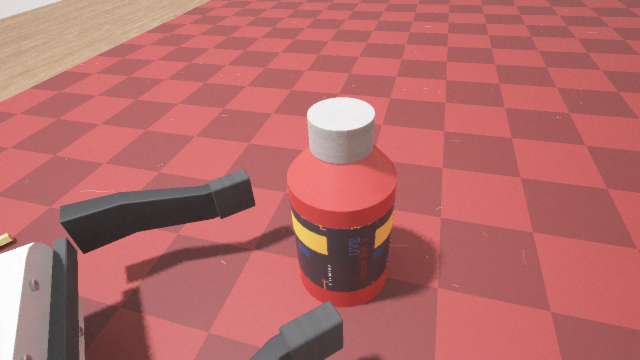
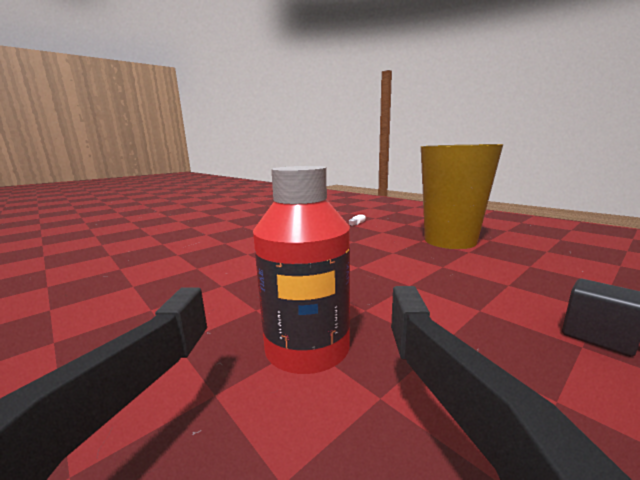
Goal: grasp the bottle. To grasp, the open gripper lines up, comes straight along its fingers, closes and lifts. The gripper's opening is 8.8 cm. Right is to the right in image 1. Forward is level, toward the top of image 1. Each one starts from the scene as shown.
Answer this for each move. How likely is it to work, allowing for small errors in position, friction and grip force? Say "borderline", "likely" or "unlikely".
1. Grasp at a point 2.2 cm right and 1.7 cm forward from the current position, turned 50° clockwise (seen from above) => borderline
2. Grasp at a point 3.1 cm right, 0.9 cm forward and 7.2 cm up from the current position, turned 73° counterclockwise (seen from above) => unlikely
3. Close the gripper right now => unlikely
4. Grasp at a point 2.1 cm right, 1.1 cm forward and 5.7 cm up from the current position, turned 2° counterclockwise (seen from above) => unlikely
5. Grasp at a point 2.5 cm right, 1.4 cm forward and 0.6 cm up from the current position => likely
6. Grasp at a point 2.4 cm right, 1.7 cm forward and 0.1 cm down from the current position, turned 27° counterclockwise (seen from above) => likely
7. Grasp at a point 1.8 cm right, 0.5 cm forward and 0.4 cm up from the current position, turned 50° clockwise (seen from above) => likely
